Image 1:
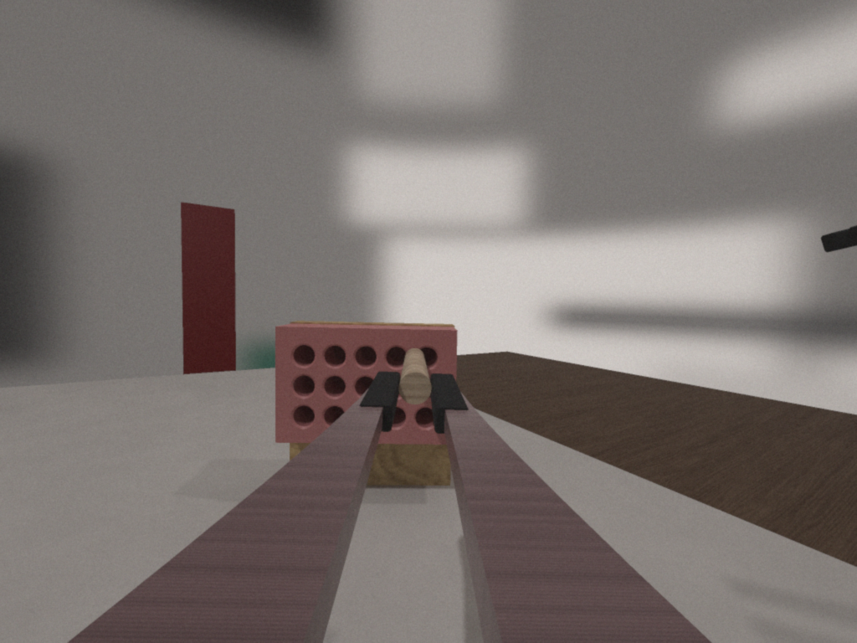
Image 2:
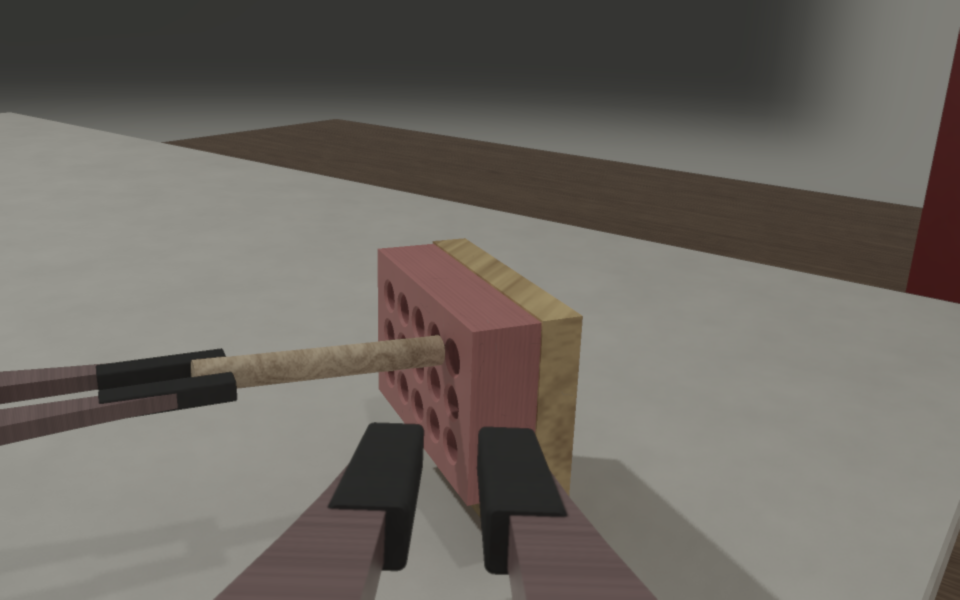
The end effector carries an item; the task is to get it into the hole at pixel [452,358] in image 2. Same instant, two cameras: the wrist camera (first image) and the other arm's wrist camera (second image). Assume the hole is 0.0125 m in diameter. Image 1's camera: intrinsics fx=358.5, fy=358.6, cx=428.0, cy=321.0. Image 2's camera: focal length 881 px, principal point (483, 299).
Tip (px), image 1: (414, 357)
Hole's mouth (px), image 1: (427, 358)
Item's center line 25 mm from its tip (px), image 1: (414, 363)
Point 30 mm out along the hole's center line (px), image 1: (428, 367)
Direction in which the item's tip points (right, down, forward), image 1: [-0.04, -0.02, 1.00]
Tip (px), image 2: (439, 350)
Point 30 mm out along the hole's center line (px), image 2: (372, 369)
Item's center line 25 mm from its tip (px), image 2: (374, 357)
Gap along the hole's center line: 2.2 mm
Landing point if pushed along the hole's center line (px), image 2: (444, 349)
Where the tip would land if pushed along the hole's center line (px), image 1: (414, 357)

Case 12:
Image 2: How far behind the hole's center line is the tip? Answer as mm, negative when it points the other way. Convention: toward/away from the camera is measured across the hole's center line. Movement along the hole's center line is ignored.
6.5

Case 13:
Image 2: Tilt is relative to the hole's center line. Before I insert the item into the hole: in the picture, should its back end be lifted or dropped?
Dropped
